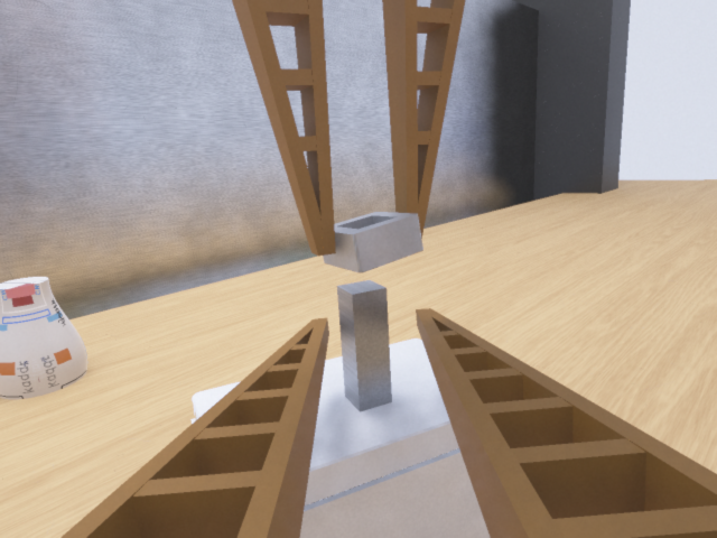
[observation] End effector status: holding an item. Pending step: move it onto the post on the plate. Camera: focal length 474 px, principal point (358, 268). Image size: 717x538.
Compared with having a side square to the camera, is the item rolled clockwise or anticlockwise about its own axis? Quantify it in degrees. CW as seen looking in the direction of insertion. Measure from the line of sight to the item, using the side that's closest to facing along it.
30° anticlockwise

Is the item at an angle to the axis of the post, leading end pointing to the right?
yes

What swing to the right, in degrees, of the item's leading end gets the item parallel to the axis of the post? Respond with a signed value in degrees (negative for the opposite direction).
-8

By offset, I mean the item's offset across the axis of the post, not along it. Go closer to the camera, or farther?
Farther.

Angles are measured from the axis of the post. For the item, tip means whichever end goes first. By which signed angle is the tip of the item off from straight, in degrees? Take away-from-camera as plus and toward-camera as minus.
+2°

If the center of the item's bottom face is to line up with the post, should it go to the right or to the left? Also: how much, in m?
0.0035 m left

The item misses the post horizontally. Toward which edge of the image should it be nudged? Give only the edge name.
left

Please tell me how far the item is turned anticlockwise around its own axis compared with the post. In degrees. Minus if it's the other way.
+6

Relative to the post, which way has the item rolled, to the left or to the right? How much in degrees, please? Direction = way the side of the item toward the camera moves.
6° right
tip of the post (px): (361, 286)
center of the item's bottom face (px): (372, 257)
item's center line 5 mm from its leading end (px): (369, 238)
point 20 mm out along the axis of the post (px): (356, 214)
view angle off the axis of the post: 74°
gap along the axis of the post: 0.0096 m
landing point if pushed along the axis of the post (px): (374, 292)
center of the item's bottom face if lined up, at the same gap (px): (359, 253)
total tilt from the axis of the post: 8°
